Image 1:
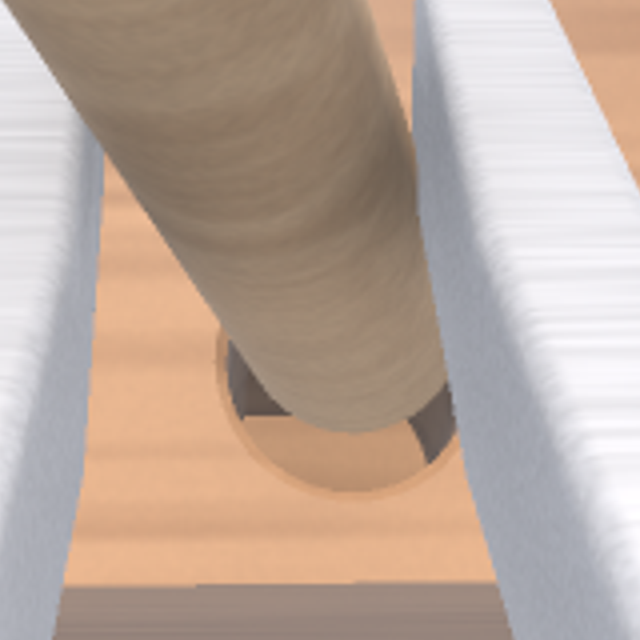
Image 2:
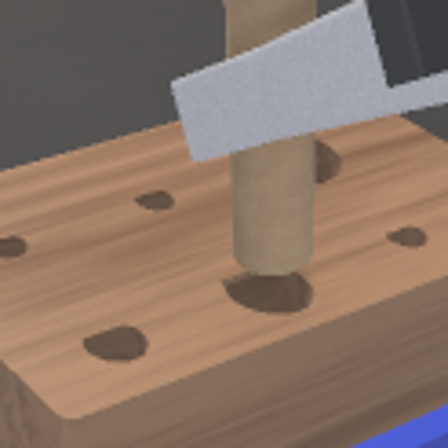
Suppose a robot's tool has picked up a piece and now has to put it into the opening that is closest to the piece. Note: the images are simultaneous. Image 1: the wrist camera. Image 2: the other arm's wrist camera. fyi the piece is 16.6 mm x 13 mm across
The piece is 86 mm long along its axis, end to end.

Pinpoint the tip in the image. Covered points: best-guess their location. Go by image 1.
(353, 318)
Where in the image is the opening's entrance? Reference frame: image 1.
(349, 361)
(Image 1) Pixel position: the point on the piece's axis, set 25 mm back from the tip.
(299, 206)
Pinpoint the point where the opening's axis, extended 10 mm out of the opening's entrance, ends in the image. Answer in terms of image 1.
(356, 321)
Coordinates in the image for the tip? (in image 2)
(272, 251)
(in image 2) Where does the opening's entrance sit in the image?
(270, 285)
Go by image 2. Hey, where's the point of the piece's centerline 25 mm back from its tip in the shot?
(271, 153)
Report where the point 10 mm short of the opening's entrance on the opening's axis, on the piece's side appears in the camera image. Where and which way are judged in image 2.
(276, 245)
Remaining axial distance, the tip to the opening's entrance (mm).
8.1 mm
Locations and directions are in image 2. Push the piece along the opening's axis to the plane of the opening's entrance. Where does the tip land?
(267, 284)
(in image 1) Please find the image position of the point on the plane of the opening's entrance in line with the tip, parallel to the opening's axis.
(347, 350)
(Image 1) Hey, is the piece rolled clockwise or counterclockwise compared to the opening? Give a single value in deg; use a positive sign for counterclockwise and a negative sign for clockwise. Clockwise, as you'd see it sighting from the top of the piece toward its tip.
0
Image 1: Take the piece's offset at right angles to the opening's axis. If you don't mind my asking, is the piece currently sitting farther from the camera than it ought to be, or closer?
farther
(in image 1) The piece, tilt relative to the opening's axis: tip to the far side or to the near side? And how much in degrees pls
3° to the far side
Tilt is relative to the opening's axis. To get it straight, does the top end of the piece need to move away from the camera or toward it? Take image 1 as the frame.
Away
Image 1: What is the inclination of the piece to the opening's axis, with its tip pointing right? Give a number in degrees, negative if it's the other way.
11
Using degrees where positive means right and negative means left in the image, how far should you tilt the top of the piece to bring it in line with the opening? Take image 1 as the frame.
11°
